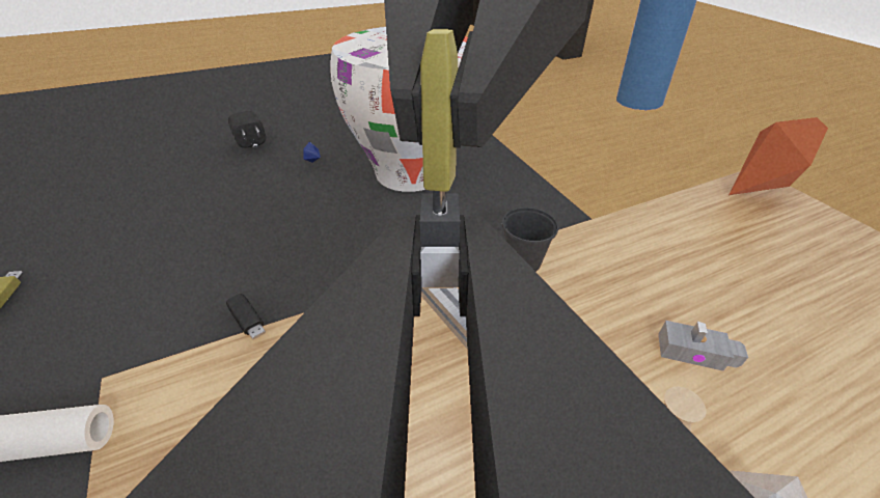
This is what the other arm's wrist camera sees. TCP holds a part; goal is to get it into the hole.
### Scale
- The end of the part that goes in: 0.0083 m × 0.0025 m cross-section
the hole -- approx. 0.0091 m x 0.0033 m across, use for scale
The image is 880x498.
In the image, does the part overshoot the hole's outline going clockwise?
Yes.
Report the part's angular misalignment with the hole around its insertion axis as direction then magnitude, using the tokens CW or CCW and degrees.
CW 12
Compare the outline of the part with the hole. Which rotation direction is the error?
Clockwise
